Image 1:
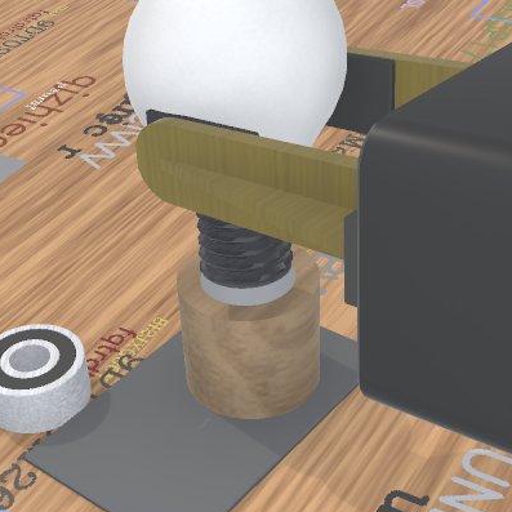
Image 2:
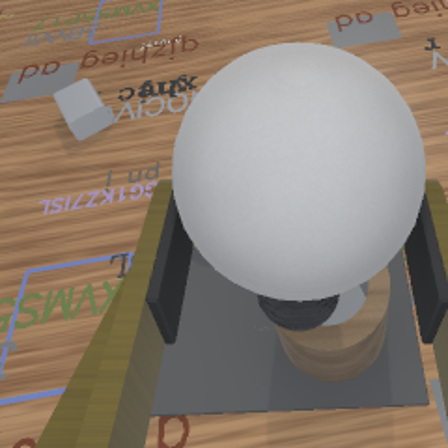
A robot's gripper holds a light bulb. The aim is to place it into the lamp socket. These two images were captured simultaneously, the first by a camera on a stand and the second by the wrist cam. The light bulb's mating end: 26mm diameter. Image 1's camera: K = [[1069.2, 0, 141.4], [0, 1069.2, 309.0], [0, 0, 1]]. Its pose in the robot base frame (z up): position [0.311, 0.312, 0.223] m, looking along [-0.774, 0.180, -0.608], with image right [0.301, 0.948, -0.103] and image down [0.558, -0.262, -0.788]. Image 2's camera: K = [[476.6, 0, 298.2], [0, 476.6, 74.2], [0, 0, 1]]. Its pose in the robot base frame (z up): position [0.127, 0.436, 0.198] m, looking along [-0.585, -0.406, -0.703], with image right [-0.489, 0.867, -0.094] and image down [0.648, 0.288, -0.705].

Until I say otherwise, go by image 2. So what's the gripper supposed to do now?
Tilt the light bulb's tail end 6° left and 4° towards the camera, pivoting on its lower end. Move the light bulb 9.2 mm right and 5.2 mm away from the camera. Then slide it straight in.
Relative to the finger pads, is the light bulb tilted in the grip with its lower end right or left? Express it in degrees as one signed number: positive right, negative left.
0
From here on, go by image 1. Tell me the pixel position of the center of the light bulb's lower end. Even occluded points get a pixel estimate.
[246, 267]
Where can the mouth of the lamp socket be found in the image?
[247, 276]
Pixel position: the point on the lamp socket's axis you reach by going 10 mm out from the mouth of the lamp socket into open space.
[246, 248]
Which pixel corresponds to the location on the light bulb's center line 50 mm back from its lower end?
[236, 93]
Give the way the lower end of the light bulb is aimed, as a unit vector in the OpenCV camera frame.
[0.10, 0.86, 0.50]
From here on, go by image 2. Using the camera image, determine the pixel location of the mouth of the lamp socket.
[326, 280]
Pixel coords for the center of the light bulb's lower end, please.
[298, 289]
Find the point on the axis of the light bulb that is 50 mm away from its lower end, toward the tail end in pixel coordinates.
[298, 188]
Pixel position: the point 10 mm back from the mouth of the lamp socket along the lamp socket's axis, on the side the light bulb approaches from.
[324, 267]
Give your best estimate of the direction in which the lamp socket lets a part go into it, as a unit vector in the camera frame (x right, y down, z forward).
[0.09, 0.71, 0.70]
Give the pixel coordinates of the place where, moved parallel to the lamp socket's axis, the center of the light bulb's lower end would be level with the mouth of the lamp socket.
[301, 302]
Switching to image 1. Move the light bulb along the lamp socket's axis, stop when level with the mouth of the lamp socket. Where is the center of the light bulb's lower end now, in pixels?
[248, 298]
